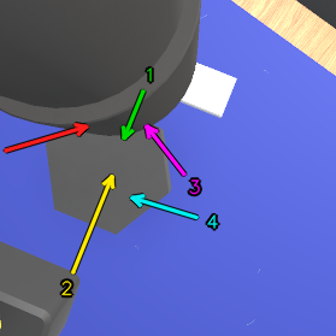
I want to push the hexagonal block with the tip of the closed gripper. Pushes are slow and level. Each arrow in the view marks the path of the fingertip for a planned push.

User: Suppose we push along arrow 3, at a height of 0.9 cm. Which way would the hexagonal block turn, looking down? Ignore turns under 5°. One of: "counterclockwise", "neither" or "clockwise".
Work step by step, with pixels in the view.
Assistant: The push goes from [184, 174] to [146, 126].
In the view, it goes mostly up.
The center of mass is at [112, 167].
The push's line passes right of the center of mass.
Pushing up, right of the center of mass, turns it counterclockwise.
Answer: counterclockwise
